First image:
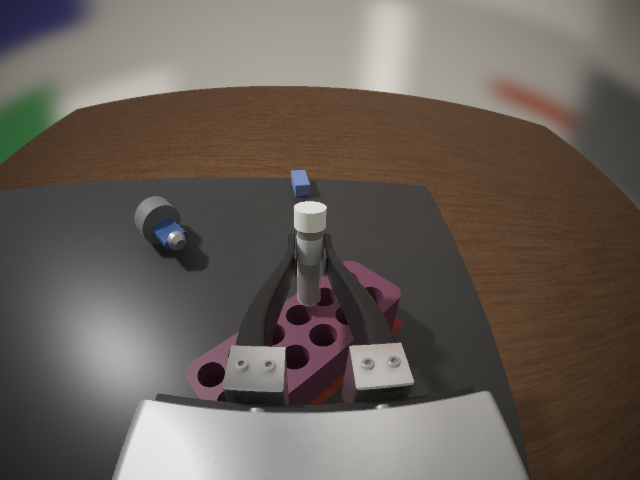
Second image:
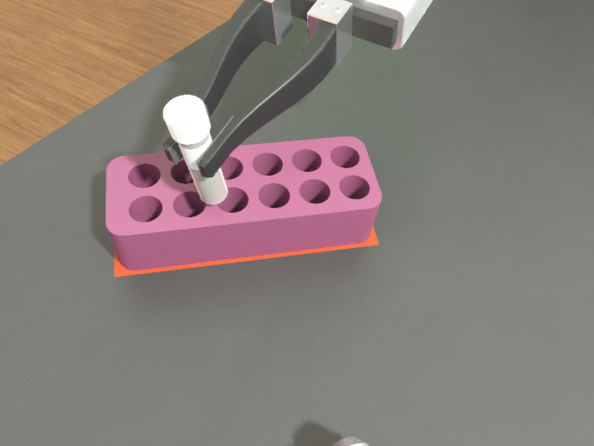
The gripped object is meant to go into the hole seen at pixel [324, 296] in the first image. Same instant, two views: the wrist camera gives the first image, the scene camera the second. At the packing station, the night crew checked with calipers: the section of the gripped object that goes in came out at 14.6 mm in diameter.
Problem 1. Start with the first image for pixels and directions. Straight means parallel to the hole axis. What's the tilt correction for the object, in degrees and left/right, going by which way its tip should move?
4° right

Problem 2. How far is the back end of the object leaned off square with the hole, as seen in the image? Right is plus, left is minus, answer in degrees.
4°

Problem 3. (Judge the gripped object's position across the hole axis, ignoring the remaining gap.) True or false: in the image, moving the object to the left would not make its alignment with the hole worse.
False

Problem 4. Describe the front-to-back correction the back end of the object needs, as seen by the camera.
Leaning toward the camera

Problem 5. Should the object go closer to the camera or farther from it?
Farther
